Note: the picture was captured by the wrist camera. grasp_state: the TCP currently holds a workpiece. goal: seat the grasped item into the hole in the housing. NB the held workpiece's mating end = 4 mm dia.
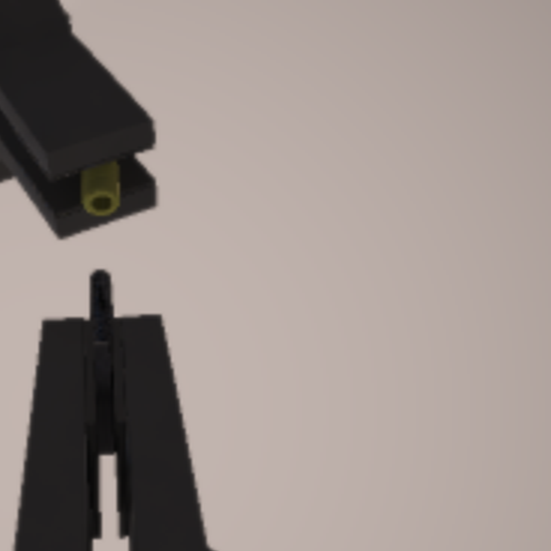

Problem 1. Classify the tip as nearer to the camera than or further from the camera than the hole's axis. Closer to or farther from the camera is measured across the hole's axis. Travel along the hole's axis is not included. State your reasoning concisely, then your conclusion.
Tip at x=100, y=278, hole at x=101, y=203
Gap along the axis ≈ 22.3 mm
Pushed straight in, it lands at x=96, y=193
Its miss has a component of 10.7 px nearer to the camera
Scale that way ≈ 3.62 px/mm
Offset = 10.7 / 3.62 = 3.0 mm
Answer: Nearer

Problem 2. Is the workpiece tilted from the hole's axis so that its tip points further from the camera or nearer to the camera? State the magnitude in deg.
19° further

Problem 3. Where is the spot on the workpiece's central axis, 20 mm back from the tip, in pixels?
x=102, y=339

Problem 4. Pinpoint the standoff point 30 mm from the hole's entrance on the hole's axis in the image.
x=108, y=321

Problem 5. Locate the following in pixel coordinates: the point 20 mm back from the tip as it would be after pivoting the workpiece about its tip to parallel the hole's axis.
x=104, y=369
